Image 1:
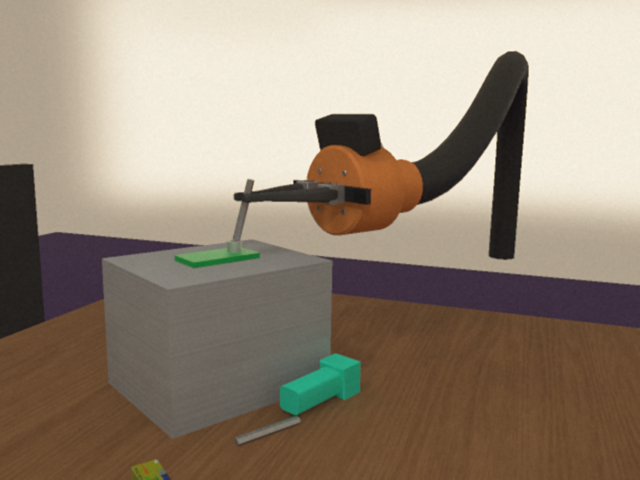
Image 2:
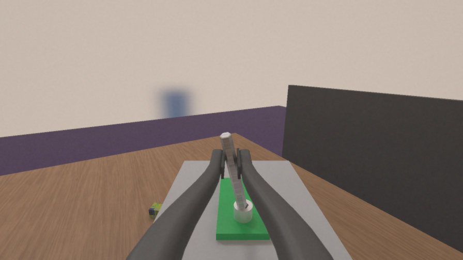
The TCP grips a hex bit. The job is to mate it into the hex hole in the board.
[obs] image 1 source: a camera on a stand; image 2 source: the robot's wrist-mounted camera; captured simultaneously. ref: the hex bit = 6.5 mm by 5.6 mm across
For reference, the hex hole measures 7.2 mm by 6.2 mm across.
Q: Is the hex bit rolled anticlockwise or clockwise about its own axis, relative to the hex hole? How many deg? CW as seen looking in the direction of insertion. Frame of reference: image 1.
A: Unclear from this view: somewhere between 22° clockwise and 8° anticlockwise. I'd look again from closer, or from another side.
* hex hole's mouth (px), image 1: [234, 240]
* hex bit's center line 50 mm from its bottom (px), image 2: [226, 139]

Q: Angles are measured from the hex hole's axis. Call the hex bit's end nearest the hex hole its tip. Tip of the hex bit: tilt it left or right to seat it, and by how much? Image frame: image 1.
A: Right by 14°
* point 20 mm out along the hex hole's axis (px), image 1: [233, 217]
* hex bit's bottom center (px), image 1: [236, 240]
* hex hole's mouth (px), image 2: [243, 205]
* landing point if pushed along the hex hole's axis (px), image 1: [236, 240]
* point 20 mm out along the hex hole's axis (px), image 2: [244, 178]
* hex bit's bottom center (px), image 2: [242, 205]
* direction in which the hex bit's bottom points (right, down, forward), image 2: [0.19, 0.88, 0.43]
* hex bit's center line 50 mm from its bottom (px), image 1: [250, 182]
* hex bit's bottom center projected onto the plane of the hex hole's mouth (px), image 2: [242, 206]

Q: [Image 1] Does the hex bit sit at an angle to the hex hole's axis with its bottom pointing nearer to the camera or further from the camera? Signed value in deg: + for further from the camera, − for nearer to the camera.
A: +5

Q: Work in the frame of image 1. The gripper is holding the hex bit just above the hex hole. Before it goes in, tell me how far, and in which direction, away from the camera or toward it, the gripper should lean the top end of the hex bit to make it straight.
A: 5 degrees, away from the camera
